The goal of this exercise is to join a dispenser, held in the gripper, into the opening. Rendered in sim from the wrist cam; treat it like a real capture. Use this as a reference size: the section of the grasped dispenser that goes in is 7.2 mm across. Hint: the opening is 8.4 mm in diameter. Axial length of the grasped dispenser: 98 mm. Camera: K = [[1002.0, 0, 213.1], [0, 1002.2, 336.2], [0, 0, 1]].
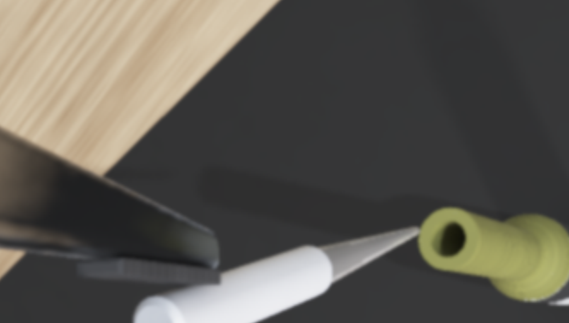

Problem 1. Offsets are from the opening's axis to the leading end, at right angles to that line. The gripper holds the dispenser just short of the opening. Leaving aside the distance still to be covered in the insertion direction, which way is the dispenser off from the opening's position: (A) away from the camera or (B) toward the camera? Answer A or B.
A
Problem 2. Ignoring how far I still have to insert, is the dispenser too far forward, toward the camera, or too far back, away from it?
It's too far back.
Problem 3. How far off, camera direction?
3 mm too far from the camera.
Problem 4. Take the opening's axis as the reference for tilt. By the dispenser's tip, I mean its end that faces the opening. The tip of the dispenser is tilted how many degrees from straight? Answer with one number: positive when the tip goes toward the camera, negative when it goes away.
-3.7°
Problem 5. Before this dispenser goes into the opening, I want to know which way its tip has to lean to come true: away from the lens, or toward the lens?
Toward the lens
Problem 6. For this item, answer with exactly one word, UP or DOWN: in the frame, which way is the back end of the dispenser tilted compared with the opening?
DOWN
